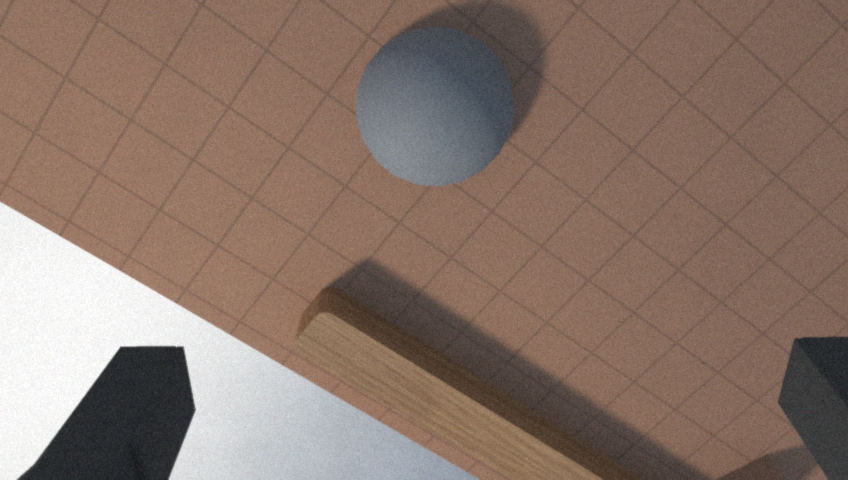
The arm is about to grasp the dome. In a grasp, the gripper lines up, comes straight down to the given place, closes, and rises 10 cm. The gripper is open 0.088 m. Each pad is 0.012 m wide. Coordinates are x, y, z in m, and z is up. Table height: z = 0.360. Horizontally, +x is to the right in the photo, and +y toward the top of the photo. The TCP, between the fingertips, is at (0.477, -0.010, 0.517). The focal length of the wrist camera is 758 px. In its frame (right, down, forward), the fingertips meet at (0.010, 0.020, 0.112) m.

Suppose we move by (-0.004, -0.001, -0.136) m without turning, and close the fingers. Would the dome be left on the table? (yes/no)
yes
